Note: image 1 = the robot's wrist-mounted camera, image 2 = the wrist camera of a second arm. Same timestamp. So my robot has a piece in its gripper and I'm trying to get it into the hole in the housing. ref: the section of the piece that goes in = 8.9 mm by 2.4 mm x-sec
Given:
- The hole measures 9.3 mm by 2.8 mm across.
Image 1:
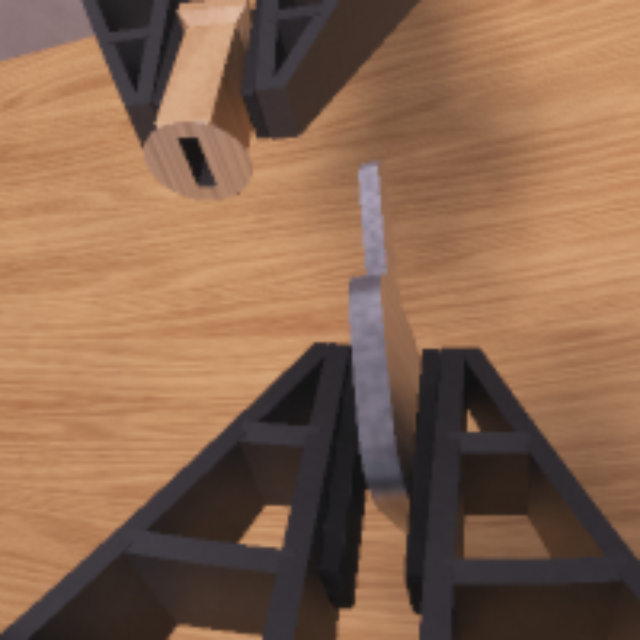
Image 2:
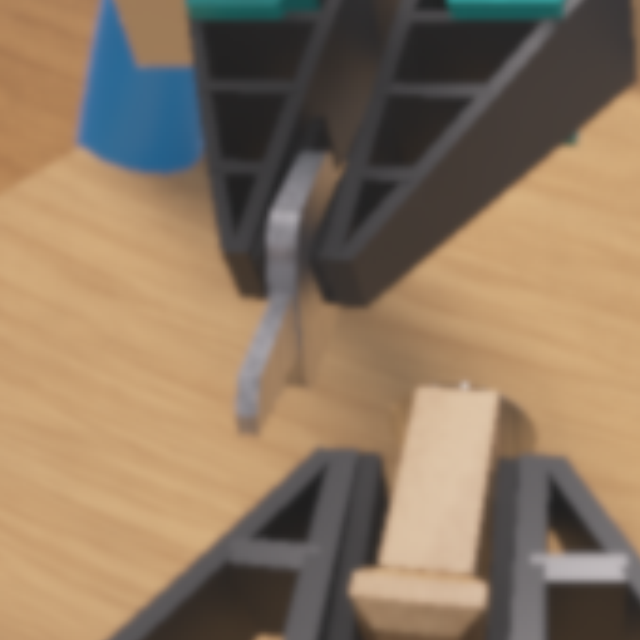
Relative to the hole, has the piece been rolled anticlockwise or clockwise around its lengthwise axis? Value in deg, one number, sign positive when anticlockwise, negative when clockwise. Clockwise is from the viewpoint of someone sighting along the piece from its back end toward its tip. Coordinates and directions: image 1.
2
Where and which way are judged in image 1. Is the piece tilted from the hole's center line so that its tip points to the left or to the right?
Left
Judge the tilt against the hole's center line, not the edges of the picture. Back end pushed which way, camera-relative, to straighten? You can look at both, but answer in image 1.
Toward the camera.
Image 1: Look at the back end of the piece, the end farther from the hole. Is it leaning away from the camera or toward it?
Away
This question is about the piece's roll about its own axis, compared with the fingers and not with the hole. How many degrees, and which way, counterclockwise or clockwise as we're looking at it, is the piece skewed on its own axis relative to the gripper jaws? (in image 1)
5 degrees counterclockwise
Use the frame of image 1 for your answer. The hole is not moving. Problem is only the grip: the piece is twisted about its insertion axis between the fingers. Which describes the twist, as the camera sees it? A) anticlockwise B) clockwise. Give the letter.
A
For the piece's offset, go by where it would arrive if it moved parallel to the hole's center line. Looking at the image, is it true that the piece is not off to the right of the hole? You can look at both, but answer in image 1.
No
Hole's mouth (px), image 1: [197, 162]
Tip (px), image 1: [373, 167]
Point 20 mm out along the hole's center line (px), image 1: [169, 282]
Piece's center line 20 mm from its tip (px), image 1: [385, 305]
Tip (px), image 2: [247, 425]
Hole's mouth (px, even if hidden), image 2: [463, 433]
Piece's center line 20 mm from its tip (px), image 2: [285, 322]
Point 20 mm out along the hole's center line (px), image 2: [486, 299]
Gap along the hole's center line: 0.5 mm
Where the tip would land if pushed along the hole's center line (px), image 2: [245, 428]
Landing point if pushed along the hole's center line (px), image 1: [373, 164]
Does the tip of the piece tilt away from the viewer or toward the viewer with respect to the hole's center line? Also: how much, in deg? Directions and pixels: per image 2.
11 deg toward
